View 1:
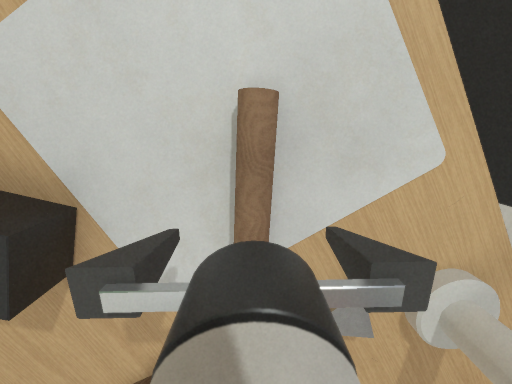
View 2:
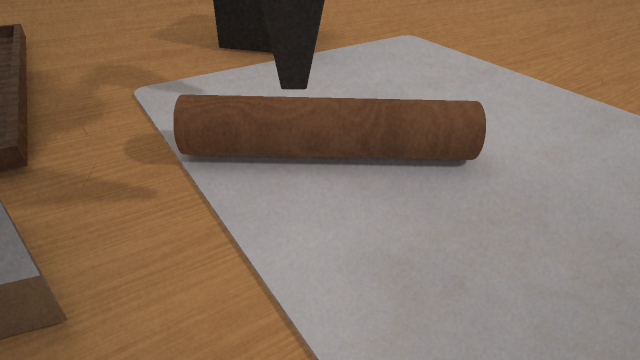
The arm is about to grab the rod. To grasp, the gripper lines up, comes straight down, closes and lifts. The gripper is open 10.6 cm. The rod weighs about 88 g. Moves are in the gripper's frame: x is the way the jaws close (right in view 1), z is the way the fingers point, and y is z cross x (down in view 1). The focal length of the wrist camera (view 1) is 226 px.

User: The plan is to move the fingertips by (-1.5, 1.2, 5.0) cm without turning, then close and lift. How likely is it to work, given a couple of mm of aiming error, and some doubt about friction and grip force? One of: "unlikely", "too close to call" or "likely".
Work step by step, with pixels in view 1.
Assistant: Open fingertips: (180, 223) and (292, 222)
Their height above the table: 1.5 cm
Way in: clear.
The fingers overlap it by 1.9 cm from their tips.
Width at the pads: 3.4 cm
Once gripped, the pads press on it about 5° from head-on.
Weight: about 88 g
Center of mass: (253, 189), 3.3 cm horizontally from the middle of where it's gripped
The pads can hold that.
Answer: likely

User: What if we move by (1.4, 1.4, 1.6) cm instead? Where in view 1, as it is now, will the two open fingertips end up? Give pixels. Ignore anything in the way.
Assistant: (205, 240) and (335, 238)

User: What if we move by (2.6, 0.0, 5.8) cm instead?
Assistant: (225, 208) and (333, 206)

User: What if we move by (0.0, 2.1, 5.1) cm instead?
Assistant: (197, 230) and (307, 229)
